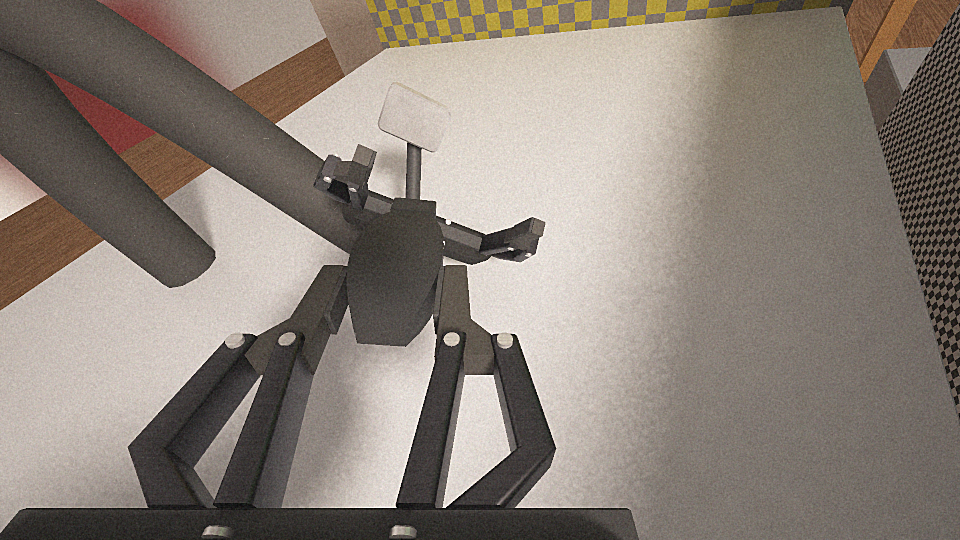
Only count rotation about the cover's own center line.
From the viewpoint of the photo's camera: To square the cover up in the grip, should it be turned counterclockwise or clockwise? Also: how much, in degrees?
6° counterclockwise
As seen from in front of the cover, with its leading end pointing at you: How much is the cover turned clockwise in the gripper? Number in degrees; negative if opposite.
-6
